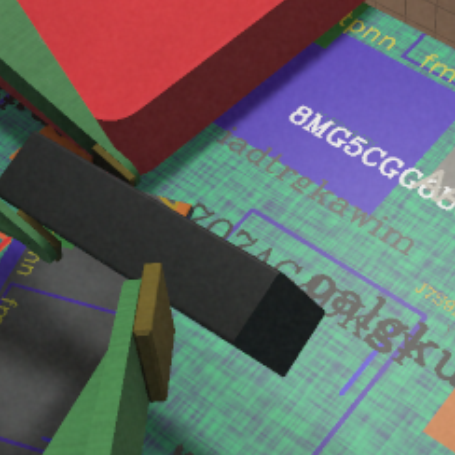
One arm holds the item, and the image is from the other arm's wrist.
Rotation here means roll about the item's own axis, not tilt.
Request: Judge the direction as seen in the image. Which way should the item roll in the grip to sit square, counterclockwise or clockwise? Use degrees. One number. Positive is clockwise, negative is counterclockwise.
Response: +18.8
